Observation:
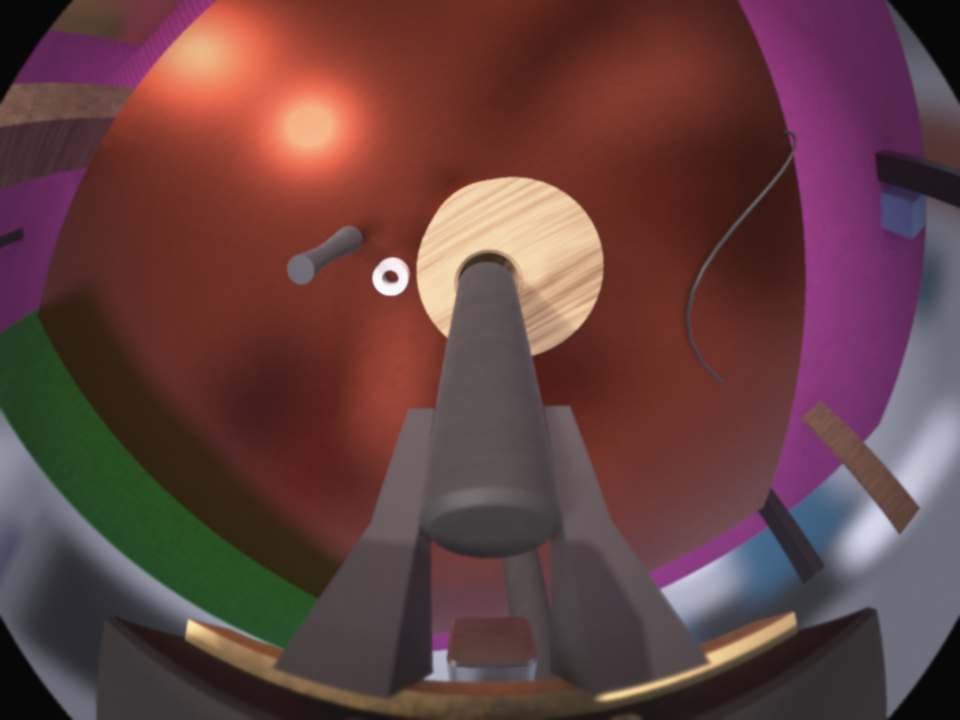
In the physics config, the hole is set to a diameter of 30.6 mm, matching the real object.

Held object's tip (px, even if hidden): [486, 288]
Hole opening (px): [489, 283]
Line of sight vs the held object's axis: 22°
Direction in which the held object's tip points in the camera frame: [0.01, -0.56, 0.83]
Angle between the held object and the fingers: 10°
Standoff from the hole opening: 7.5 mm
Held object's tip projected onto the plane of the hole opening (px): [485, 283]
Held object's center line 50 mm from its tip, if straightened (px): [501, 332]
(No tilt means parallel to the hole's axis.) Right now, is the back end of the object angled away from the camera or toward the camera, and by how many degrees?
Away from the camera, 3 degrees
